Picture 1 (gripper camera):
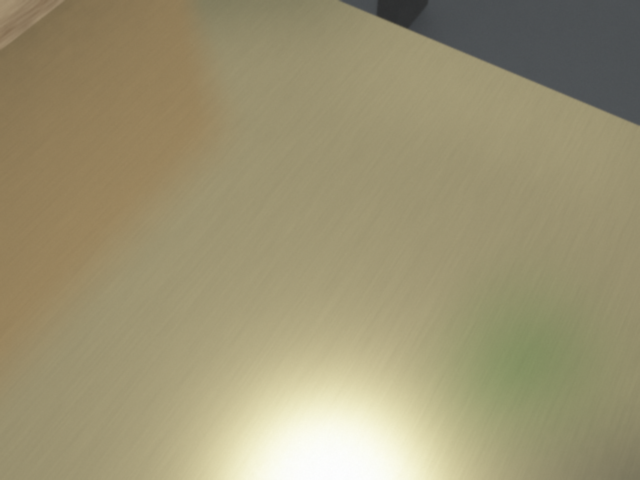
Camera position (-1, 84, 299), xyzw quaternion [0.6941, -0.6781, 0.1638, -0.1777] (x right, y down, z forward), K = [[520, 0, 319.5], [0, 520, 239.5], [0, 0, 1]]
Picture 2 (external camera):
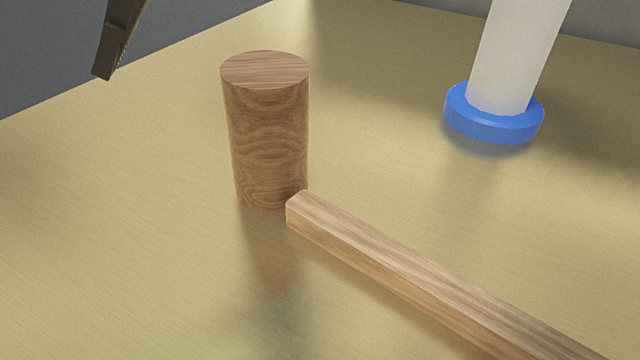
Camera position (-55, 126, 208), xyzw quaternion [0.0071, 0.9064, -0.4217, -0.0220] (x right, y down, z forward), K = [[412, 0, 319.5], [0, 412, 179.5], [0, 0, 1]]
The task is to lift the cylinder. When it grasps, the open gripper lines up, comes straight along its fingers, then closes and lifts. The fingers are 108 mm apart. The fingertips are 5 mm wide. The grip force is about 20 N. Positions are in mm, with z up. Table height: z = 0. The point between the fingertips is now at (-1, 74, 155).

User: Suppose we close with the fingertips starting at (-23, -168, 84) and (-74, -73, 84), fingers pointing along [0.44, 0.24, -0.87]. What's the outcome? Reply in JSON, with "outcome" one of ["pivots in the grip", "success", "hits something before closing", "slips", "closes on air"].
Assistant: {"outcome": "slips"}
